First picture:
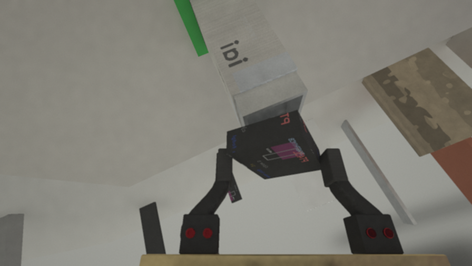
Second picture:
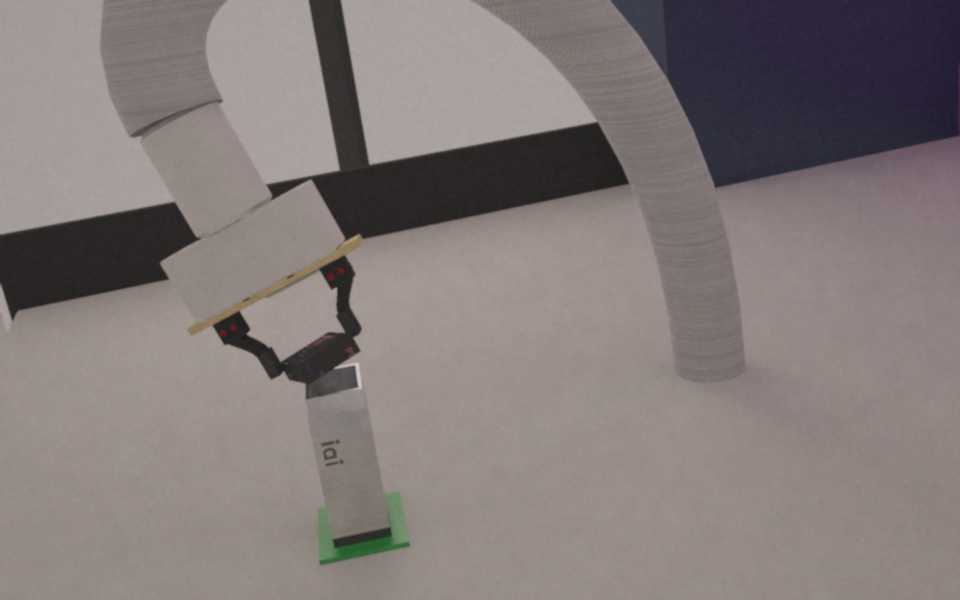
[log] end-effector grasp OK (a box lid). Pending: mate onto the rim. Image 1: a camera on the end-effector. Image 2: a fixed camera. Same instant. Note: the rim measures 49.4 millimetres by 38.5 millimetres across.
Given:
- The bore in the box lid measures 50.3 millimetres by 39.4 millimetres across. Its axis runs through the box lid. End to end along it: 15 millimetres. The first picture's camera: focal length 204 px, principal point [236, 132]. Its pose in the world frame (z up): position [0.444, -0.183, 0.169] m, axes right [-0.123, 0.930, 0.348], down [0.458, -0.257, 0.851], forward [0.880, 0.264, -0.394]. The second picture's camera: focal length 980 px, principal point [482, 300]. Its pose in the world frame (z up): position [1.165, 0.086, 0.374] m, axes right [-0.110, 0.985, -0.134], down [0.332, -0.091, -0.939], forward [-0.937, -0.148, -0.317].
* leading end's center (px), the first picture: [276, 140]
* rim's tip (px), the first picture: [274, 122]
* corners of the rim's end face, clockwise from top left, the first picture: [242, 116], [308, 90], [296, 126], [249, 145]
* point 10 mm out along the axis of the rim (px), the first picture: [280, 135]
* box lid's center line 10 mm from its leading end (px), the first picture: [278, 155]
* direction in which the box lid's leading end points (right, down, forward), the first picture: [0.00, -0.86, 0.50]
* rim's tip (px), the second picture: [332, 380]
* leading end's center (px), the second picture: [324, 366]
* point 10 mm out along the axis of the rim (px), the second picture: [330, 367]
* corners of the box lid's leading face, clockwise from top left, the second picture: [289, 380], [338, 349], [361, 351], [309, 384]
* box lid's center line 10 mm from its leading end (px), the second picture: [317, 354]
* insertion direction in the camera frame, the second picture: [0.13, 0.94, 0.32]
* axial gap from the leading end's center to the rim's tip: 12 mm
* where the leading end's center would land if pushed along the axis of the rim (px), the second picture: [327, 382]
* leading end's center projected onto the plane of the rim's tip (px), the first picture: [268, 125]
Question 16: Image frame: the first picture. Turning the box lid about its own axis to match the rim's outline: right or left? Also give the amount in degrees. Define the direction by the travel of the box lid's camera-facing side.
21° right
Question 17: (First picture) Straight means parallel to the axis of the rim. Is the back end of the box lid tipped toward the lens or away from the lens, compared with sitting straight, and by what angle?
Toward the lens, 12°
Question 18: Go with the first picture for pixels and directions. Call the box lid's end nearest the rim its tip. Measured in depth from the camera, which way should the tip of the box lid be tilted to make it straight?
Toward the camera
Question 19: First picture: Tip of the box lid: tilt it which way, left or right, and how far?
17° to the left
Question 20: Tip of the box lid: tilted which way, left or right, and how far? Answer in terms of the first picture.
17° to the right
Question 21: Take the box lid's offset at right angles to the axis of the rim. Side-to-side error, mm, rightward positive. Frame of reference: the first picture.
-4 mm
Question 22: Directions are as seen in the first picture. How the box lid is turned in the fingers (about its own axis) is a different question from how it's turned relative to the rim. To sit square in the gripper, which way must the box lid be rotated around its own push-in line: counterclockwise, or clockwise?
It must be rotated clockwise, by 30 degrees.
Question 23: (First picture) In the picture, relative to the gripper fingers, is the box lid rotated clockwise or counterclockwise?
It's rotated counterclockwise.
